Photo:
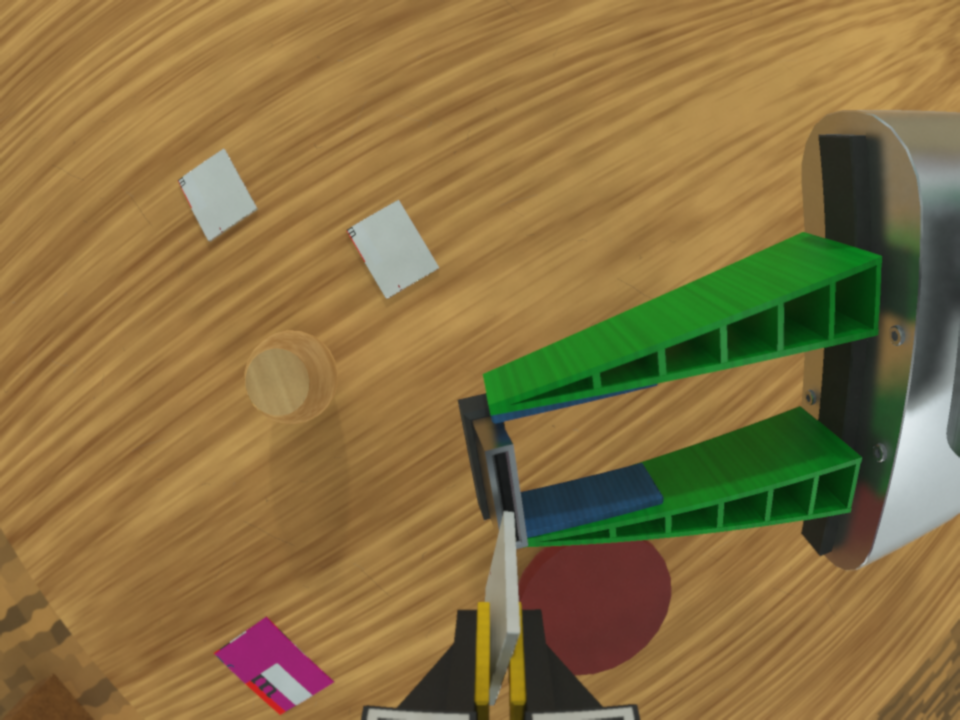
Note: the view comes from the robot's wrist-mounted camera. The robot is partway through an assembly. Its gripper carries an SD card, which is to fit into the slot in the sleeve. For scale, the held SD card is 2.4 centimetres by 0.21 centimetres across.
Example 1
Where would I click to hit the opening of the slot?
(508, 502)

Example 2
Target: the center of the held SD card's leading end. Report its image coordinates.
(498, 552)

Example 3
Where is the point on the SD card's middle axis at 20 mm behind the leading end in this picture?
(499, 622)

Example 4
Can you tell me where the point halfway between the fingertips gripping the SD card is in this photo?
(499, 616)

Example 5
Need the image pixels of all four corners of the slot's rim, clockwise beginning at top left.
(494, 456), (506, 453), (520, 542), (509, 545)

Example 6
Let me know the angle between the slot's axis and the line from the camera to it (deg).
38 deg

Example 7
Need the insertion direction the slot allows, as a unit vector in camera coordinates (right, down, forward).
[-0.20, -0.34, 0.92]

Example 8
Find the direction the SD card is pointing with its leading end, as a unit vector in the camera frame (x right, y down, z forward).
[0.02, -0.38, 0.92]

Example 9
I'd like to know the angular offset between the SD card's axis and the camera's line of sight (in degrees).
43 deg

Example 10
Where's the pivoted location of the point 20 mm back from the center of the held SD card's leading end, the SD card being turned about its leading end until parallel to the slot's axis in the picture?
(523, 617)

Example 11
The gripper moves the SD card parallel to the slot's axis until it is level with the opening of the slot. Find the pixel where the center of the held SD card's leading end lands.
(495, 544)

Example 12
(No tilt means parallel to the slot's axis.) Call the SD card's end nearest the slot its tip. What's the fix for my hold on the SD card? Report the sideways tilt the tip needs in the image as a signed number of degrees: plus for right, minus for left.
-13°

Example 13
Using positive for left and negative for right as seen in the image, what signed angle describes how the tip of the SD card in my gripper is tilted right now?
-13°

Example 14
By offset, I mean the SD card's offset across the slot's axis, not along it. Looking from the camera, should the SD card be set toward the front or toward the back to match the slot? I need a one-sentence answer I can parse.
It should be set toward the front.

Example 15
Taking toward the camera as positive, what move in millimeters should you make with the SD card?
10.0 mm

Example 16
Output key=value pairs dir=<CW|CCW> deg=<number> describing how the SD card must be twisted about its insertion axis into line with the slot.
dir=CCW deg=18

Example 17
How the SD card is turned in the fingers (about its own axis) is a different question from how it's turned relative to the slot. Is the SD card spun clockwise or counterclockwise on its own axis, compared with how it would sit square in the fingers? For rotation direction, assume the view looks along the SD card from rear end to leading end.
clockwise

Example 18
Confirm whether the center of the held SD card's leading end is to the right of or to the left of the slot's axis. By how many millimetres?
left, 5.9 mm

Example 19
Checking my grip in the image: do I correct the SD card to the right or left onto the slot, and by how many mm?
Right, 5.9 mm

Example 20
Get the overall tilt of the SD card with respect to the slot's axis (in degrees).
13 deg
